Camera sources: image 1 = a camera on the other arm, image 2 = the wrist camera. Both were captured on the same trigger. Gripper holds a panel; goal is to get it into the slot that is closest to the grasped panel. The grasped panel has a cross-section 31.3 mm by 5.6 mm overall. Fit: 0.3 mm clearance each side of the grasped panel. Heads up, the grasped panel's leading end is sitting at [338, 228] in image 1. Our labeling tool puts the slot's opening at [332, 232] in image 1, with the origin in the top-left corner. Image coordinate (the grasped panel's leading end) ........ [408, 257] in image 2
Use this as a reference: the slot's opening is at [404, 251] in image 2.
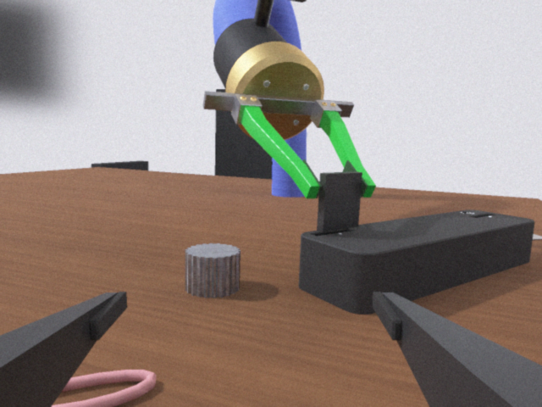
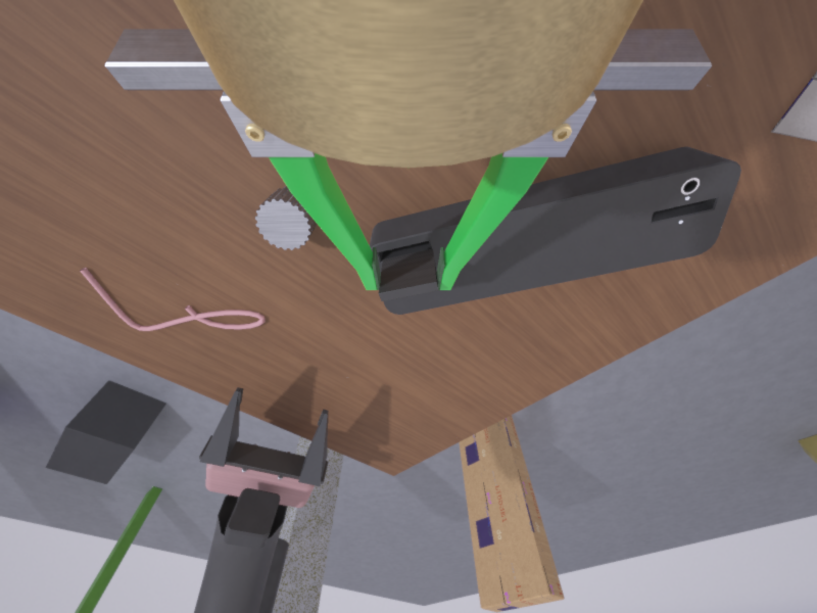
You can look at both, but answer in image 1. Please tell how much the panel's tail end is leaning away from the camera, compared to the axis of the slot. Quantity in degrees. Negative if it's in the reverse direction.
-0.9
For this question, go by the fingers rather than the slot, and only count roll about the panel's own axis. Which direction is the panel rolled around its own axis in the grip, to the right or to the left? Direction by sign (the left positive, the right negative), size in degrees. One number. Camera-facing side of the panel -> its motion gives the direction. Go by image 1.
-14.0
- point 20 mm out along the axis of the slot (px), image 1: [334, 201]
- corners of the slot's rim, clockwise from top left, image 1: [310, 233], [346, 228], [353, 230], [317, 235]
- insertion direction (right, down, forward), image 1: [-0.03, 0.99, 0.15]
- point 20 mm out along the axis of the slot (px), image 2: [404, 268]
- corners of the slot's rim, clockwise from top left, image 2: [378, 253], [429, 241], [431, 250], [381, 261]
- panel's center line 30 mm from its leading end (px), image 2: [408, 286]
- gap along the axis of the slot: 2.7 mm
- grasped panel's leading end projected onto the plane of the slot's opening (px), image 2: [408, 255]
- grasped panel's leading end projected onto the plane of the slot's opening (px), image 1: [337, 232]
